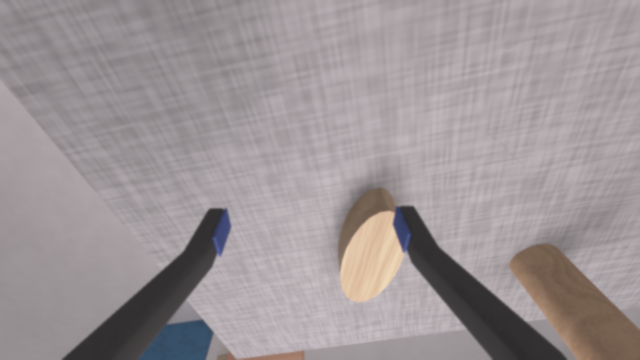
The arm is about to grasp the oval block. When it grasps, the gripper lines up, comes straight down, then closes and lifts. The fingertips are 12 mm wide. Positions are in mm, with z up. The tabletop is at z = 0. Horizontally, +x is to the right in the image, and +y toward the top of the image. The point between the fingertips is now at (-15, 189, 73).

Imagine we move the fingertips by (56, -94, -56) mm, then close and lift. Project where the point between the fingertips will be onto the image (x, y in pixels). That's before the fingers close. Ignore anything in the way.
(377, 252)

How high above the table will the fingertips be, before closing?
17 mm

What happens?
It's held firmly, and lifts cleanly.
